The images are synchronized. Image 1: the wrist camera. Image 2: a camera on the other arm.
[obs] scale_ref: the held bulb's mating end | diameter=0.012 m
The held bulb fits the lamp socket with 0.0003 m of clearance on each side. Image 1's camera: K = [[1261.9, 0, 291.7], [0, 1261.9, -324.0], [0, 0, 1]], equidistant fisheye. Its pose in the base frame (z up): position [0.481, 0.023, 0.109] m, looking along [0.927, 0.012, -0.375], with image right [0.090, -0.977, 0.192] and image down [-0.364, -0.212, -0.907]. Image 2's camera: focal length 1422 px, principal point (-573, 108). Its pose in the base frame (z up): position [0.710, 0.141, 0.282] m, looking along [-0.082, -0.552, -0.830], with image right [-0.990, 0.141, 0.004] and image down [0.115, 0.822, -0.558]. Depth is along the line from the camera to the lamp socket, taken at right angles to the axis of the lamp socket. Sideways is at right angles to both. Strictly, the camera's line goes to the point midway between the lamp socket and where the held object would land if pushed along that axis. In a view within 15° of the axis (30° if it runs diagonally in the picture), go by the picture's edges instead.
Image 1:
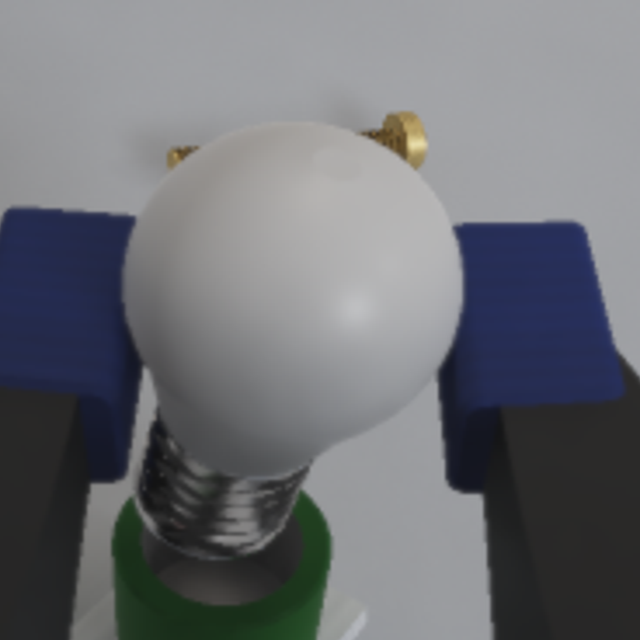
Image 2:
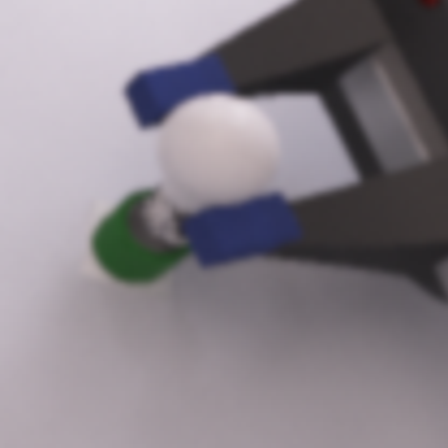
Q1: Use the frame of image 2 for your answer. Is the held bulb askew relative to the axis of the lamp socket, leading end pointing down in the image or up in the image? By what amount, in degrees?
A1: Down, 9.3 deg

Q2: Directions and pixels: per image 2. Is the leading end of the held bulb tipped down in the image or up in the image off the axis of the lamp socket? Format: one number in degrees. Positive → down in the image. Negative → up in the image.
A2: 9.3

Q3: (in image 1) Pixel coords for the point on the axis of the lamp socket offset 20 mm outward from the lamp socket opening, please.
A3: (232, 387)

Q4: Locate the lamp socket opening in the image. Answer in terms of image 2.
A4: (157, 224)

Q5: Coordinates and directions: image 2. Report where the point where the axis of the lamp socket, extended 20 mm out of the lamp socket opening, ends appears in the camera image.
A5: (198, 188)

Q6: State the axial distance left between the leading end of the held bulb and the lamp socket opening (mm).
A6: 6.1 mm

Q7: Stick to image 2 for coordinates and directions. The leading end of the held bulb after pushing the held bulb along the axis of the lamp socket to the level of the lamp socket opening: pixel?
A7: (161, 229)

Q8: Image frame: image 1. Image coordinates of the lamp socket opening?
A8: (222, 540)

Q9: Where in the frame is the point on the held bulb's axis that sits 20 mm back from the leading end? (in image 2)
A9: (207, 165)

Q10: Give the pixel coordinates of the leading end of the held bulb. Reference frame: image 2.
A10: (173, 219)

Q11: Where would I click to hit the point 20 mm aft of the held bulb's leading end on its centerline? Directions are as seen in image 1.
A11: (272, 337)

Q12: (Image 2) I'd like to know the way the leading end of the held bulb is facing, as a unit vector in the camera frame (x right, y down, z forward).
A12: [0.09, 0.59, 0.81]

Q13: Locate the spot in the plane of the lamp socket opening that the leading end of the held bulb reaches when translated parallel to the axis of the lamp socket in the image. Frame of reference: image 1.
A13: (206, 541)

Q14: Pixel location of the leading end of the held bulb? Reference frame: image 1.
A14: (208, 499)

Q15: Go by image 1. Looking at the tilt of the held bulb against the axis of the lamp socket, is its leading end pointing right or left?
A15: Left
